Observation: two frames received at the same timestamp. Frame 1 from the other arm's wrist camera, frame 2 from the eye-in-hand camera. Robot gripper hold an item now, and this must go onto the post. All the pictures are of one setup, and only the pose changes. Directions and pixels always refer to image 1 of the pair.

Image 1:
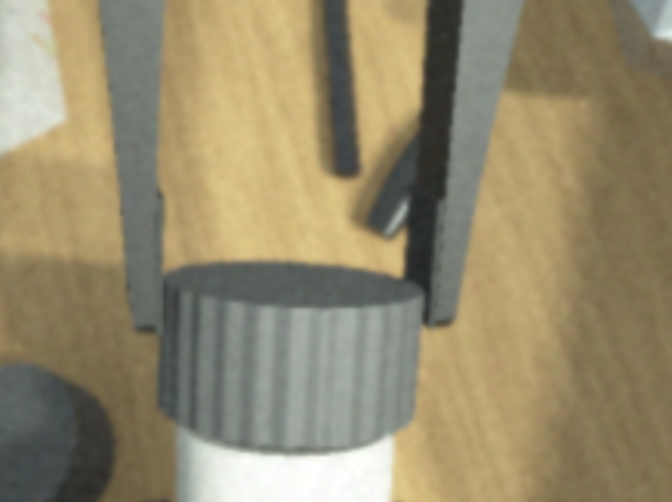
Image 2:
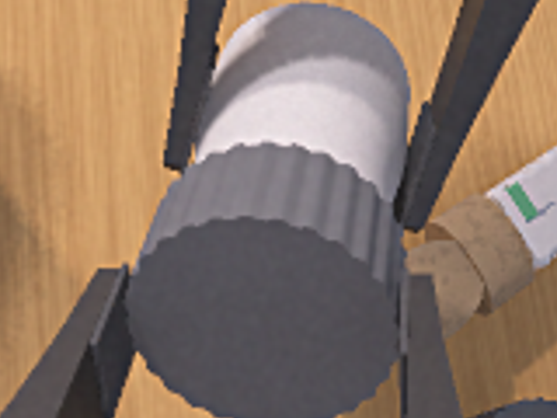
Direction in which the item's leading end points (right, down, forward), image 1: [-0.08, 0.98, 0.19]

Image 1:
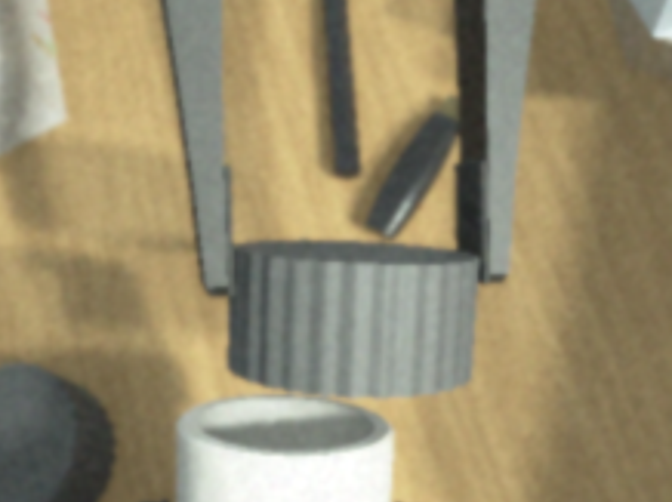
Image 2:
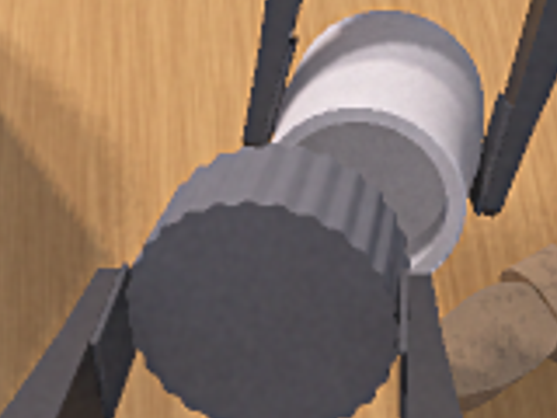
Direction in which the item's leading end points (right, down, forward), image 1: [-0.05, 0.99, 0.14]

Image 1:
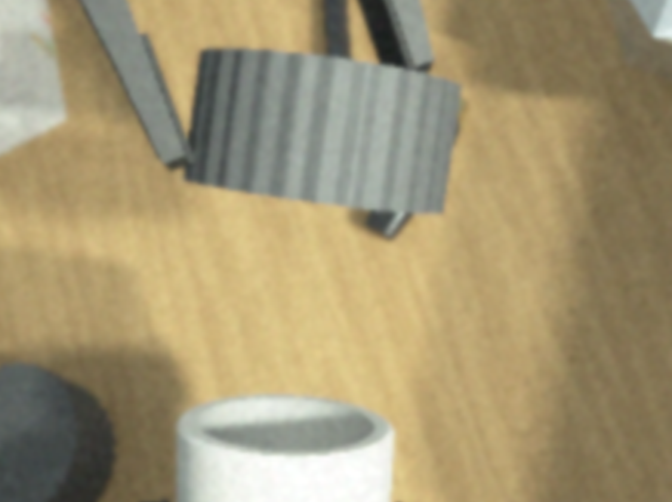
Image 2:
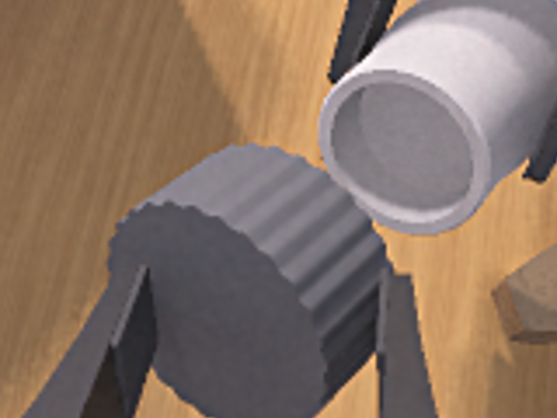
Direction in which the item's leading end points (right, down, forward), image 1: [-0.14, 0.98, 0.14]

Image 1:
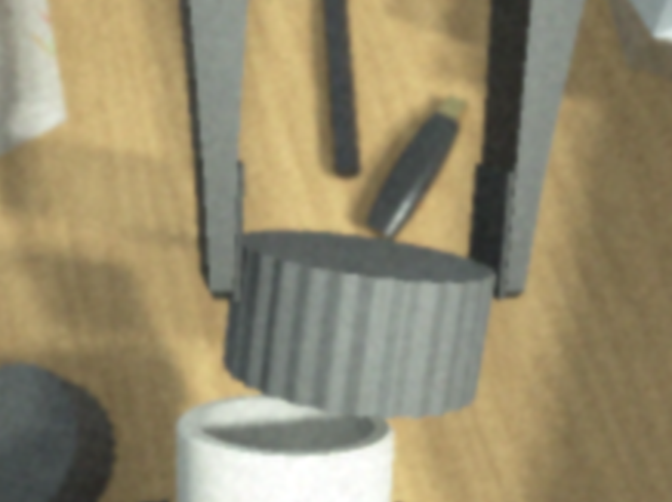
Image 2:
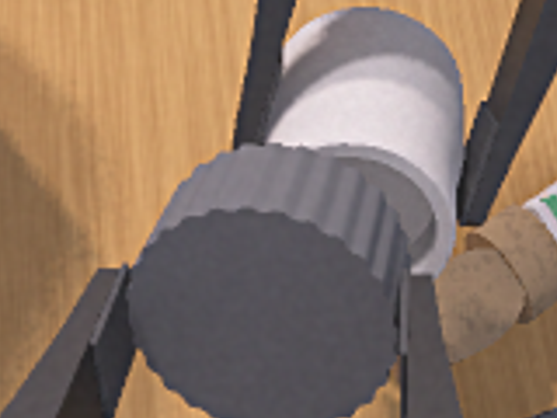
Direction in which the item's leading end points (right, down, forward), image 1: [-0.15, 0.97, 0.19]

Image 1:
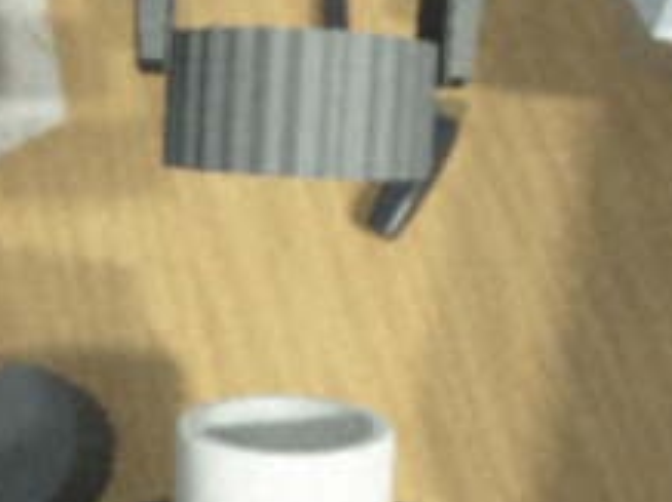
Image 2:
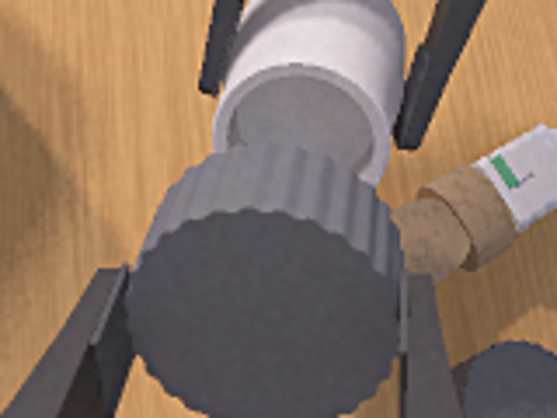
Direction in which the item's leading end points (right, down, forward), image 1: [-0.06, 0.98, 0.18]
